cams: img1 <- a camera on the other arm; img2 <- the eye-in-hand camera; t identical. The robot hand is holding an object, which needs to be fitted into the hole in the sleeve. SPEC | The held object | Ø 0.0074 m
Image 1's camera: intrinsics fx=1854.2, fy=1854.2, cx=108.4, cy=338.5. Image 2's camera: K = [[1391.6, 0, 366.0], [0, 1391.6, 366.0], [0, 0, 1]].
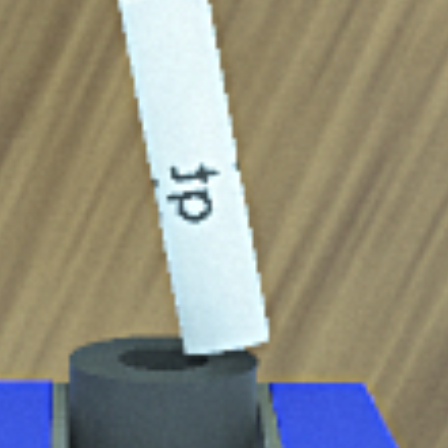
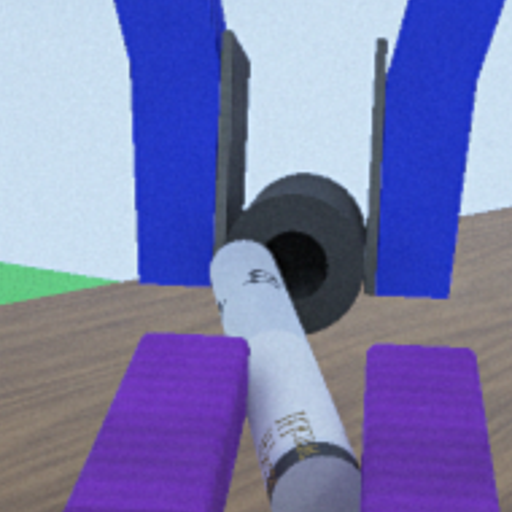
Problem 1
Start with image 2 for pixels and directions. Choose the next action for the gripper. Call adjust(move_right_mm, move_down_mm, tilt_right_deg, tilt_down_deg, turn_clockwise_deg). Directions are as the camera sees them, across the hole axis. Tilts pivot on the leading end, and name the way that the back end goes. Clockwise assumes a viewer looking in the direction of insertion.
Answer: adjust(5.6, -0.6, -11, -8, 0)
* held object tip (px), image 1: [227, 345]
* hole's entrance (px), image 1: [163, 358]
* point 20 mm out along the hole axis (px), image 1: [167, 127]
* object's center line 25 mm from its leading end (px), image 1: [174, 59]
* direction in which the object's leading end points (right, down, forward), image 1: [0.19, 0.98, 0.11]
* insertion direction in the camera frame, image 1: [-0.01, 0.97, 0.24]
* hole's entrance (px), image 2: [293, 265]
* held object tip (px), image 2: [243, 272]
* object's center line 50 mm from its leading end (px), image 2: [305, 455]
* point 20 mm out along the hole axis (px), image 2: [281, 295]
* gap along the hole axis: 0.10 cm
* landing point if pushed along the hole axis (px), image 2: [243, 270]
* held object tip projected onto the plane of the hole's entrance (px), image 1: [226, 356]
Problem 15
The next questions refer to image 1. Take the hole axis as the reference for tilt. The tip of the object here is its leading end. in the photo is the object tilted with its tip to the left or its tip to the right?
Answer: right
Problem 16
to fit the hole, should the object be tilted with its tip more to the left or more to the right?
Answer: left
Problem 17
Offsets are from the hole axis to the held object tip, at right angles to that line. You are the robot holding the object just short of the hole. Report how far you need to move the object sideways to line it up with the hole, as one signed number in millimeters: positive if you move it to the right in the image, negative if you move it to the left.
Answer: -5.5 mm
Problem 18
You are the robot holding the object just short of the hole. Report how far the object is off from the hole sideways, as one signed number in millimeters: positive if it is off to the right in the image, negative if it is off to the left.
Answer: +5.5 mm
